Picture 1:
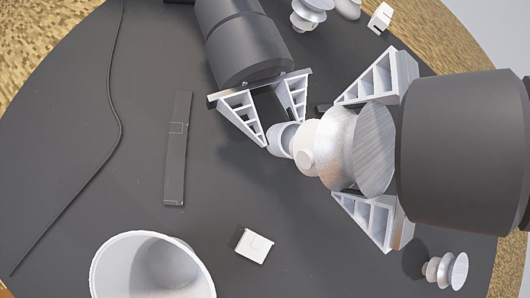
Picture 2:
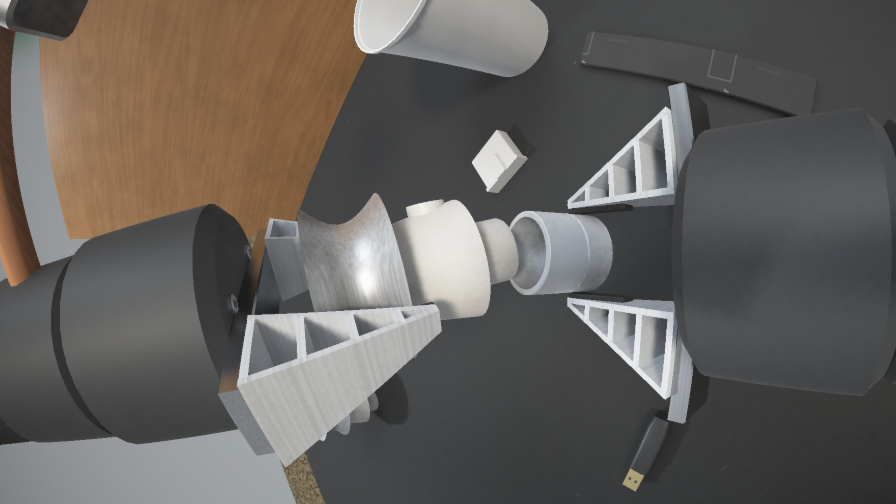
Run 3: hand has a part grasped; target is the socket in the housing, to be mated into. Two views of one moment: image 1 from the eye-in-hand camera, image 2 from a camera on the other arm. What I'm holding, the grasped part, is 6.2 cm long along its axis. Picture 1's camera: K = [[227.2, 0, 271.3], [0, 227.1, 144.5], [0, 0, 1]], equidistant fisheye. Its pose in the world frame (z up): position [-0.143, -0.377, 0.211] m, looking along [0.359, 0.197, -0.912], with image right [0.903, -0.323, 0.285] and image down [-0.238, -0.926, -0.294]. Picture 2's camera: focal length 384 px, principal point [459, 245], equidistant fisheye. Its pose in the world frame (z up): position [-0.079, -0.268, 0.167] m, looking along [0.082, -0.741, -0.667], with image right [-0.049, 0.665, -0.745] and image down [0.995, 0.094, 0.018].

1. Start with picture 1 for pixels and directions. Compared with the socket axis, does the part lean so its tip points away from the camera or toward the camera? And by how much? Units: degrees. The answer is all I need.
Toward, 14°
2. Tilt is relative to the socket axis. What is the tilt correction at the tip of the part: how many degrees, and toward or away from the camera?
14° away from the camera
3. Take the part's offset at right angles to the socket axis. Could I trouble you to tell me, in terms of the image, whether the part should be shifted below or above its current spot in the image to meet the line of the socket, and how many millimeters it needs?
Above, 5.1 mm
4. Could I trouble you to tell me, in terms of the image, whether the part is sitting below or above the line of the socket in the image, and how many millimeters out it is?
Below, 5.1 mm
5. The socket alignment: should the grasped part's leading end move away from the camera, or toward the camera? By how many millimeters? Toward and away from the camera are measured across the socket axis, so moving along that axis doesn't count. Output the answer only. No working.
Toward, 0.5 mm
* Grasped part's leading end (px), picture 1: [299, 147]
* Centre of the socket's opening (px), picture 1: [295, 140]
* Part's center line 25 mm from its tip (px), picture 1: [326, 148]
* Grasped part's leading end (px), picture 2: [503, 248]
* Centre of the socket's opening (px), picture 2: [524, 253]
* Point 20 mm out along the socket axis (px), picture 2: [469, 252]
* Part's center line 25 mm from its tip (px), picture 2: [433, 266]
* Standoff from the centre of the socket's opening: 5.3 mm
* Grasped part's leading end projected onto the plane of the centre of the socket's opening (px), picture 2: [516, 248]
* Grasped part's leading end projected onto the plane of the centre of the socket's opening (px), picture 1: [296, 147]
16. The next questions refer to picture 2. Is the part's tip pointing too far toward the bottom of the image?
No
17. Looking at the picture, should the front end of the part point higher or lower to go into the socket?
lower
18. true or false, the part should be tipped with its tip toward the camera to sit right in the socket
false
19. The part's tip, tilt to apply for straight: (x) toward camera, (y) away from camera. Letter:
y
